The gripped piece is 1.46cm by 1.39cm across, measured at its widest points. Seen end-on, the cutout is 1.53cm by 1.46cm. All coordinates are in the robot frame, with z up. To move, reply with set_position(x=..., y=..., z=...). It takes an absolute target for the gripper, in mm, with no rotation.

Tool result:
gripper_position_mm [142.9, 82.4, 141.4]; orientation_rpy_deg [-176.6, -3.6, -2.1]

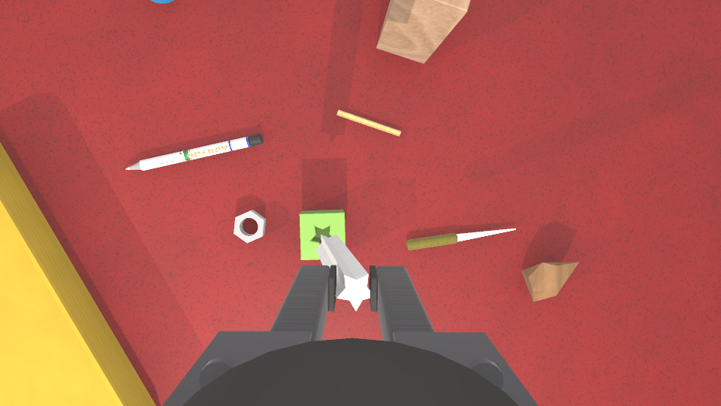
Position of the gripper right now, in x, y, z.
[142.9, 82.4, 141.4]
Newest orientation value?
[-176.6, -3.6, -2.1]
